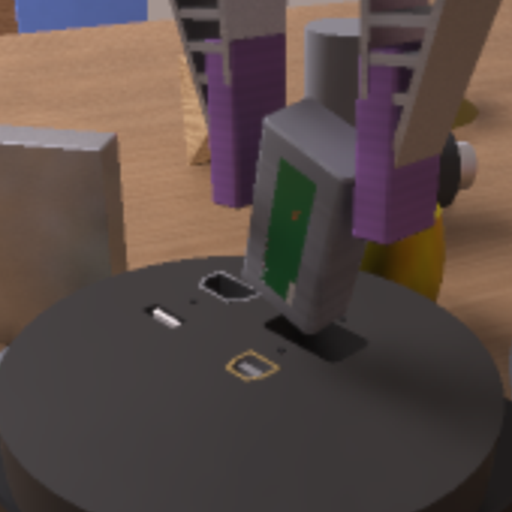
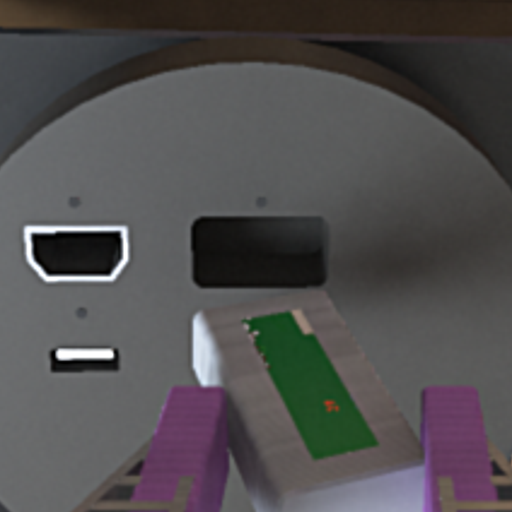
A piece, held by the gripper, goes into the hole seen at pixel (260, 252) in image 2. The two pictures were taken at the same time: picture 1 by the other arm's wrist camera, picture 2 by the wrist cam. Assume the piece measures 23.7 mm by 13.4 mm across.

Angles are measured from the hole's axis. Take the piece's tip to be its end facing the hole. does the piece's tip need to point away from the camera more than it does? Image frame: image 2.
yes
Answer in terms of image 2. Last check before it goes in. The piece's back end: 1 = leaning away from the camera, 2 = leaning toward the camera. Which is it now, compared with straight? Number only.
1
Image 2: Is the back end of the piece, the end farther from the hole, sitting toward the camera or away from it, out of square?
Away from it
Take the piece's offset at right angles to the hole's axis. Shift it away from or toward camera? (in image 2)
Toward
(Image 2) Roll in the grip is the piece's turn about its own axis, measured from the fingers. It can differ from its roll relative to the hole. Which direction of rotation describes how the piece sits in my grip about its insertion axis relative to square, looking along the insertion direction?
Clockwise
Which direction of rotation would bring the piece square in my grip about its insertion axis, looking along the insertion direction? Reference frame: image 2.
Counterclockwise
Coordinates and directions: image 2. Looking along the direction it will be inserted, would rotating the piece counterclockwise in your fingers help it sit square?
Yes
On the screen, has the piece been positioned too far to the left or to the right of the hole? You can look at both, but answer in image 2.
It has been positioned too far to the left.
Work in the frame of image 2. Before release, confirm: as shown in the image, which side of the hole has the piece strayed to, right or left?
Left
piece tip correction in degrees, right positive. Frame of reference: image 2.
16.3
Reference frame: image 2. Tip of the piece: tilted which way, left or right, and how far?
16.3° to the left
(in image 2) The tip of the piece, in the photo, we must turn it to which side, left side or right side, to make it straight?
right
